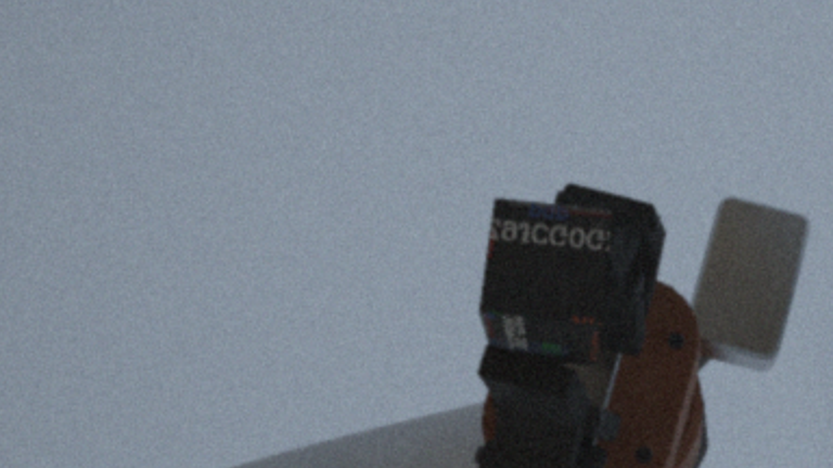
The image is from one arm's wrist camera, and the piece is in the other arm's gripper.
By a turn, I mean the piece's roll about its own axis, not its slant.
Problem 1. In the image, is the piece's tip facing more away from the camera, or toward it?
Toward

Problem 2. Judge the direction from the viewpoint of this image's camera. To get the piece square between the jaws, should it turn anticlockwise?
No

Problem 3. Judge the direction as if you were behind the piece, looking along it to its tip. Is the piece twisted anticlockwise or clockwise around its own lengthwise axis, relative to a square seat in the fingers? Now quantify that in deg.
11° clockwise

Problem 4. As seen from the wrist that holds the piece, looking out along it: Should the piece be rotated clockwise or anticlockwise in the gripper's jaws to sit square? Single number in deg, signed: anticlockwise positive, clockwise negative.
+11

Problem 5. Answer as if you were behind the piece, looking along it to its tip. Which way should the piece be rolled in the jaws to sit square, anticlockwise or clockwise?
Anticlockwise
